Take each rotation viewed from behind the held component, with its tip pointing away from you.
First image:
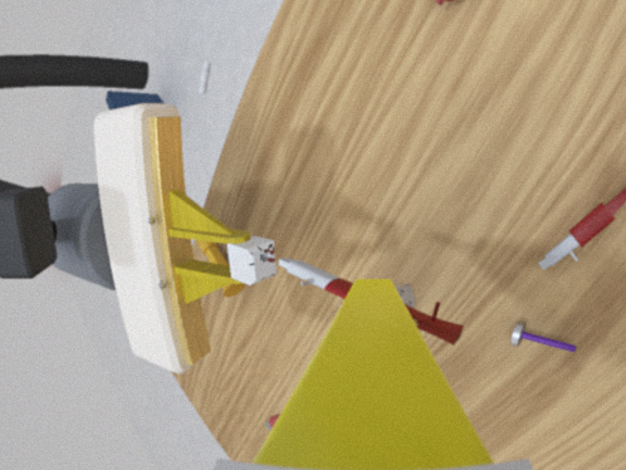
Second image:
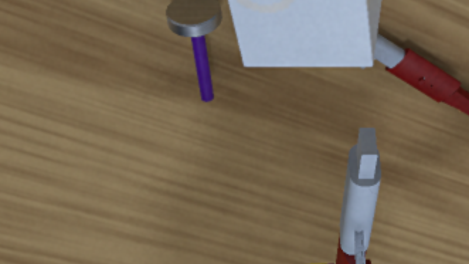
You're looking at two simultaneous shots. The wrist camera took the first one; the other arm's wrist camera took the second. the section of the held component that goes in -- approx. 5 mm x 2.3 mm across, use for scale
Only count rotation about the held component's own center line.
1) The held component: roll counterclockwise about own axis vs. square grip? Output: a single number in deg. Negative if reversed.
-9

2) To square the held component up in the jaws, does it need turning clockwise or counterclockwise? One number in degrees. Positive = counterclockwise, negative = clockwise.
9
